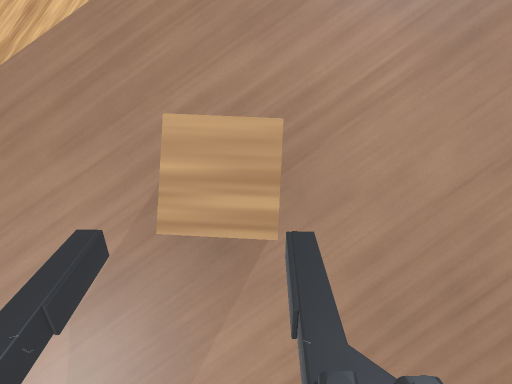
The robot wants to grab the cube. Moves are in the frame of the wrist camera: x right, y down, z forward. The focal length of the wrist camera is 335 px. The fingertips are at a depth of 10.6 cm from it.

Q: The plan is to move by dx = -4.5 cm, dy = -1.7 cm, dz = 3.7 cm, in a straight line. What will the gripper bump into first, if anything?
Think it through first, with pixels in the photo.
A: Path of the gripper's tip: (195, 243) to (105, 190)
Height above the table: 4.8 cm to 1.3 cm
After 1.0 cm, a finger hits the cube at (277, 240).
Answer: The cube

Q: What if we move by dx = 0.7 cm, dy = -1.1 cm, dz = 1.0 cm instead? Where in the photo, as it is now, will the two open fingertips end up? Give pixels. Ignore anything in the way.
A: (139, 205) and (302, 206)

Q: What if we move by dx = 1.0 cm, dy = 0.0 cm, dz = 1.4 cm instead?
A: (151, 236) and (310, 238)

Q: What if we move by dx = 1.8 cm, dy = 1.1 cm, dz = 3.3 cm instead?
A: (184, 256) and (321, 258)

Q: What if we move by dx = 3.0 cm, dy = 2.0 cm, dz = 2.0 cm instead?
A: (208, 288) and (360, 290)

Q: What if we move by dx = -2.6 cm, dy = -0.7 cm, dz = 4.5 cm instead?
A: (92, 211) and (217, 212)

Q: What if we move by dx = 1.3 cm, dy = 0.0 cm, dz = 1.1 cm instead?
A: (156, 238) and (319, 239)

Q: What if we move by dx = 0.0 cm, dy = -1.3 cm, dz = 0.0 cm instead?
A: (106, 202) and (285, 203)
